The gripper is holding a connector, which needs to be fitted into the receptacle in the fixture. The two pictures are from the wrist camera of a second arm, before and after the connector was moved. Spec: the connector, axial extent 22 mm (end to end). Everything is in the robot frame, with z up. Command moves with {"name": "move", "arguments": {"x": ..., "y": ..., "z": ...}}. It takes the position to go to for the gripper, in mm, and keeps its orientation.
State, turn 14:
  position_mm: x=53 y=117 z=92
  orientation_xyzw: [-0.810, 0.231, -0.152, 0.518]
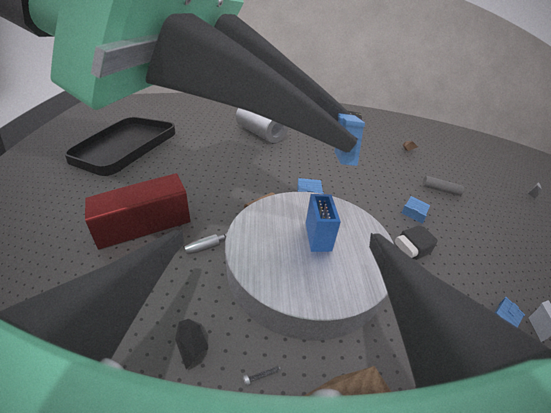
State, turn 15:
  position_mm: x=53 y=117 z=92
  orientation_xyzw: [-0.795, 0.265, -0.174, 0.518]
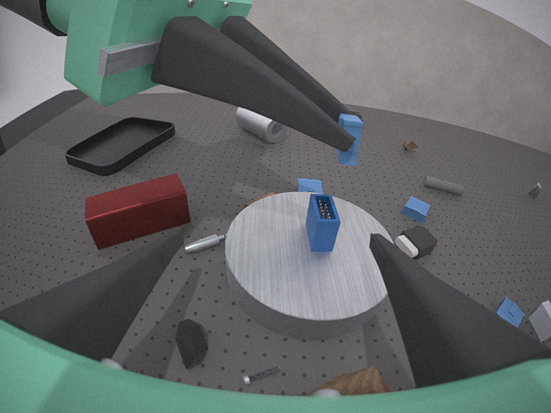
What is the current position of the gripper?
x=53 y=117 z=92

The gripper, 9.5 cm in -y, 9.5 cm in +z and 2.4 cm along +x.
{"name": "move", "arguments": {"x": 77, "y": 22, "z": 187}}

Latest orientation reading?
[-0.795, 0.265, -0.174, 0.518]
